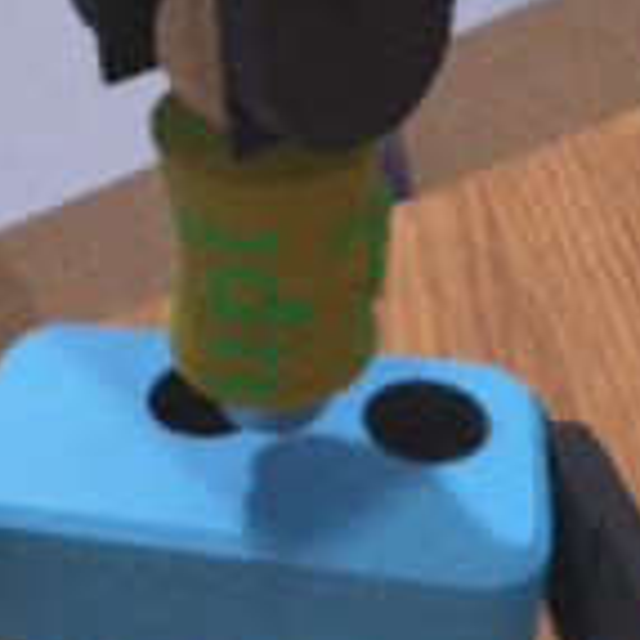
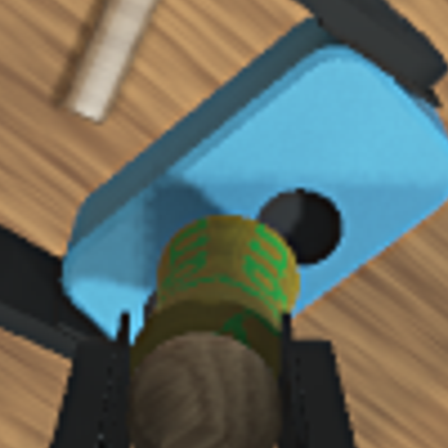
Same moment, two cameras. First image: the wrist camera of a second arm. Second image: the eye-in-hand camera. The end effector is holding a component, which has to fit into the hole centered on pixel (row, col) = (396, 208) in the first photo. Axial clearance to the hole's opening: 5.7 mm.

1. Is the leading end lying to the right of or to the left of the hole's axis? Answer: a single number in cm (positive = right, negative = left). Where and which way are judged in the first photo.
0.61
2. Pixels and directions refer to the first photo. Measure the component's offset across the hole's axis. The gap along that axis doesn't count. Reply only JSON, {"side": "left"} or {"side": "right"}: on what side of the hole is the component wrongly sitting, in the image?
{"side": "right"}
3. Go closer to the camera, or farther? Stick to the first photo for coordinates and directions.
Farther.
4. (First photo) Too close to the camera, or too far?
Too close.
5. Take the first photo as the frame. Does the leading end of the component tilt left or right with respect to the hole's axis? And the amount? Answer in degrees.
1° right
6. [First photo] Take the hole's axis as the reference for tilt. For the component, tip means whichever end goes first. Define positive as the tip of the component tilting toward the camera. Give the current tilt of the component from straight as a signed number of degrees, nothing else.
-7
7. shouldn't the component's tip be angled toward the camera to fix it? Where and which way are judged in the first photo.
yes
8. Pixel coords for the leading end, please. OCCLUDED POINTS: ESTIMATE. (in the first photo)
(274, 391)
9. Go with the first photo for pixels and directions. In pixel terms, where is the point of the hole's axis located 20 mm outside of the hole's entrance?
(202, 215)
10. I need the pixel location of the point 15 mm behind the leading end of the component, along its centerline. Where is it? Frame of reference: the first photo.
(271, 259)
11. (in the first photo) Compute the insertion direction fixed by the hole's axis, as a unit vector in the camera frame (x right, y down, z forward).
[0.00, 0.90, 0.43]
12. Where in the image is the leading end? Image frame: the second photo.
(232, 256)
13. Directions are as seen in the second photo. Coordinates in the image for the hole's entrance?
(298, 228)
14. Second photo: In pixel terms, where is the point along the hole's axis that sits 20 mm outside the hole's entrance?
(309, 311)
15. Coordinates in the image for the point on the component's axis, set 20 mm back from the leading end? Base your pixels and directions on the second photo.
(218, 333)
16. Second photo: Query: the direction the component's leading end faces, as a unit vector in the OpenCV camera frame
[0.09, -0.25, 0.96]
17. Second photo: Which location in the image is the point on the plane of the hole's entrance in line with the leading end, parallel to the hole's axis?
(232, 234)
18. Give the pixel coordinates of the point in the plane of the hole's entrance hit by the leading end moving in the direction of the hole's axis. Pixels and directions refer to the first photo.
(274, 442)
